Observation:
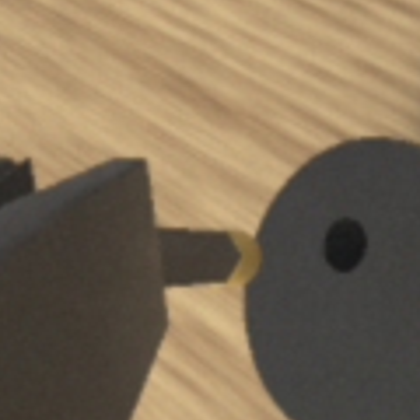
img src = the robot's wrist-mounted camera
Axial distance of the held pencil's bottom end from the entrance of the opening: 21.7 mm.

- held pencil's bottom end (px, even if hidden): (235, 257)
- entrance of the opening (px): (344, 245)
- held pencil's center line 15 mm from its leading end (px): (196, 258)
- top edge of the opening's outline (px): (347, 217)
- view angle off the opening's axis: 38°
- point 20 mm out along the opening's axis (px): (257, 239)
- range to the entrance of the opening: 16.7 cm
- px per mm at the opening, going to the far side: 4.9
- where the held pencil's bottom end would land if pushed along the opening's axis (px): (332, 261)
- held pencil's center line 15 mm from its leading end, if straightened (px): (150, 254)
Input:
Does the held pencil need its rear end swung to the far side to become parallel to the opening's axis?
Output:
yes
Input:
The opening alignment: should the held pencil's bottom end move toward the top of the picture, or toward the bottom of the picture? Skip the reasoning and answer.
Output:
up
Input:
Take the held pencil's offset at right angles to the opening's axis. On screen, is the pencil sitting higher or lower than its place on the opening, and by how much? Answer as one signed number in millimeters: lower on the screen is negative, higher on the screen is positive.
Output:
-3 mm
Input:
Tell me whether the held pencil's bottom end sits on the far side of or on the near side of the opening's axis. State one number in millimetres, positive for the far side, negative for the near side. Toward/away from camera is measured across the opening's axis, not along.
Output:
2
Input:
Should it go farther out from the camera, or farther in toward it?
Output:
Farther in toward the camera, 2 mm.
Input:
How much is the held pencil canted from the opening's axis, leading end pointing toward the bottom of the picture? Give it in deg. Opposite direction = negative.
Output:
-1
